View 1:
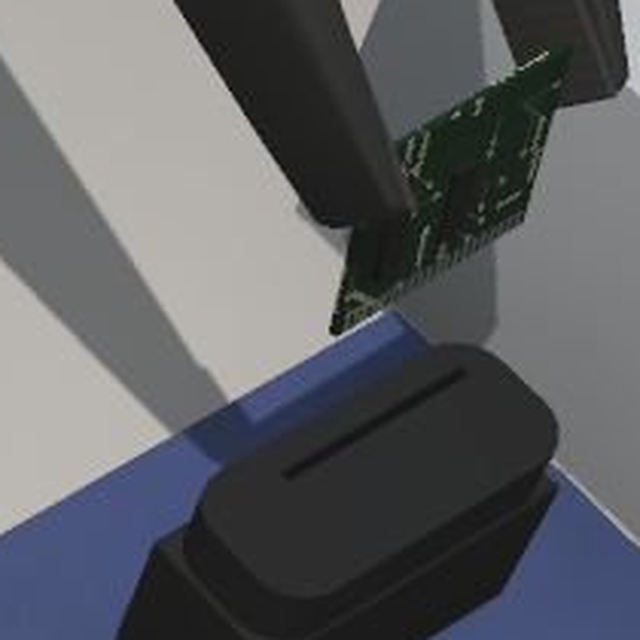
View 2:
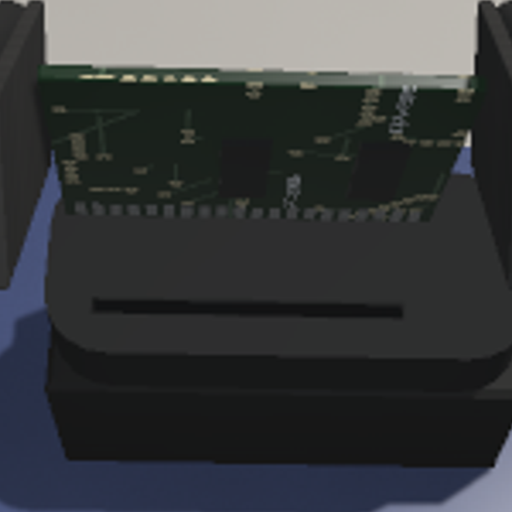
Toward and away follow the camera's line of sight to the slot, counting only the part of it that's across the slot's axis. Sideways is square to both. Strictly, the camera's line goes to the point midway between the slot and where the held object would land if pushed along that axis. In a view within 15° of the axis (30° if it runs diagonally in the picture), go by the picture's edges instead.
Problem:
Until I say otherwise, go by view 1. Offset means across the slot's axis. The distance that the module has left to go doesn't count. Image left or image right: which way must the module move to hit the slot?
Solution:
Image right
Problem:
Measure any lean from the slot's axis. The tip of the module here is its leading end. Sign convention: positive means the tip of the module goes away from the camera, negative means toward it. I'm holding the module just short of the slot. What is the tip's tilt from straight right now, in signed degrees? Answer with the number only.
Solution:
-2
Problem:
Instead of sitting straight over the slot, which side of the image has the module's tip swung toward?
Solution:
Right
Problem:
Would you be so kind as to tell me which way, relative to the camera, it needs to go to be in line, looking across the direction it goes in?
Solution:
Toward the camera
